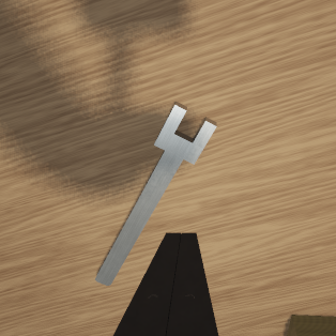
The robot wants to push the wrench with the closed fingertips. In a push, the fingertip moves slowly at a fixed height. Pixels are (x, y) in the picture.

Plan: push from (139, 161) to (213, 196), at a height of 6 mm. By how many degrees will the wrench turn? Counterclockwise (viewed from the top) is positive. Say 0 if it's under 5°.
-33
